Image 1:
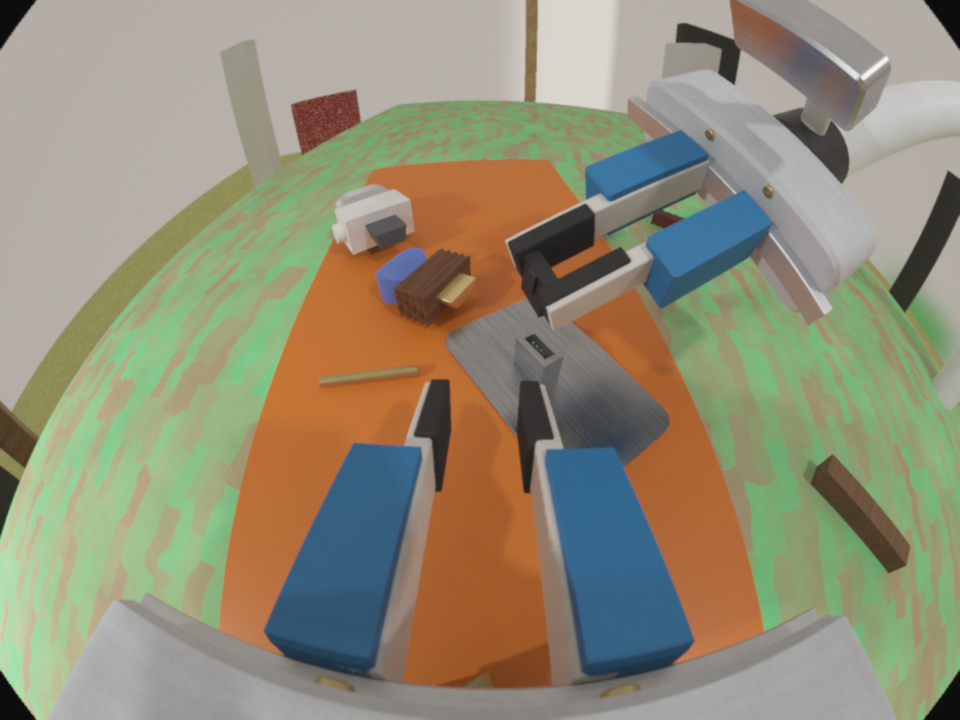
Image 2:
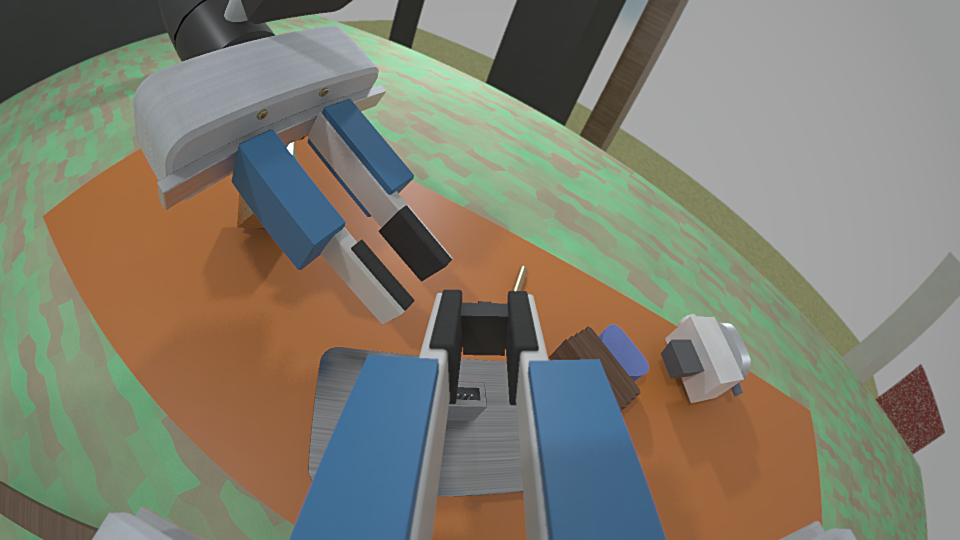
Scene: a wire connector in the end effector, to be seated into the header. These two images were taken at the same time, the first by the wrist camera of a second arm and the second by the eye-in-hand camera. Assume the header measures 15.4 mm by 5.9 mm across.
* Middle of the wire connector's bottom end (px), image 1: [535, 300]
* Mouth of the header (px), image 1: [539, 346]
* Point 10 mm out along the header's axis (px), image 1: [541, 330]
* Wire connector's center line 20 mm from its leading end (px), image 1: [542, 270]
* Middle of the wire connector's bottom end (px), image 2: [483, 350]
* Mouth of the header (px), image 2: [462, 393]
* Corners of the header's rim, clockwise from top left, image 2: [444, 386], [479, 387], [480, 400], [445, 399]
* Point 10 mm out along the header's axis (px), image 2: [469, 384]
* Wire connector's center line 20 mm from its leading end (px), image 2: [484, 311]
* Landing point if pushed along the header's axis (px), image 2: [462, 382]
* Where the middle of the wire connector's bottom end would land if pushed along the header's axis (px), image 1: [529, 350]
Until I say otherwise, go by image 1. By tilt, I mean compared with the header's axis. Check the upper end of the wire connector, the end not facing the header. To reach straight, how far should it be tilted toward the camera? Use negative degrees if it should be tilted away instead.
-19°
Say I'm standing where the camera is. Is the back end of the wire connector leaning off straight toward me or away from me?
Toward
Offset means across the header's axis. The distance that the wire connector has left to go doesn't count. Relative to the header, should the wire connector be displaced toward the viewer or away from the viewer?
Away from the viewer
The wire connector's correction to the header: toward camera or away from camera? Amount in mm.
Away from camera, 3.4 mm.
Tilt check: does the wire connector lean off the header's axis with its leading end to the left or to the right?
Left
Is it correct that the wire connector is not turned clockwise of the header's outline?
No
